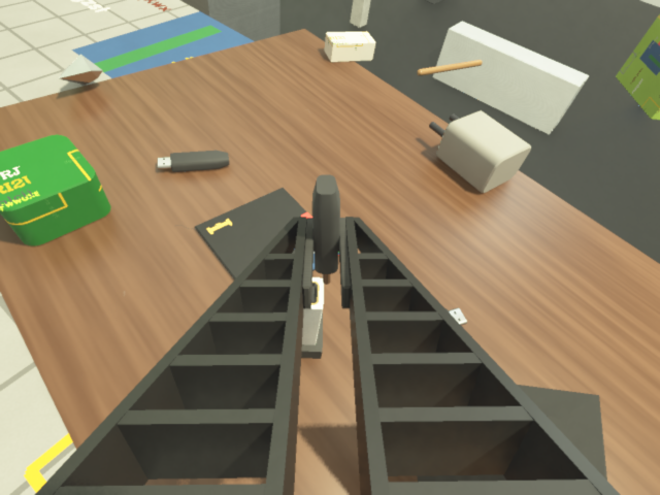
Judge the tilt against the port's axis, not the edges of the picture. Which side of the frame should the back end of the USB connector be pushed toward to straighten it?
Right

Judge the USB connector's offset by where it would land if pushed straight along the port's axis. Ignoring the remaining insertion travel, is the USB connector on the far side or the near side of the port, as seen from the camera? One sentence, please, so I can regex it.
It is on the near side.

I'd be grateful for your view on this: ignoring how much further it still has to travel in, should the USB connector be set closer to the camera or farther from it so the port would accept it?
farther

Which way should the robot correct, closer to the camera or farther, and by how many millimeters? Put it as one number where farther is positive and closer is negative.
+3 mm

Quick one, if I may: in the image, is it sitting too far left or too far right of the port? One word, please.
right

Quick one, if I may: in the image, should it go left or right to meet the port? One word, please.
left
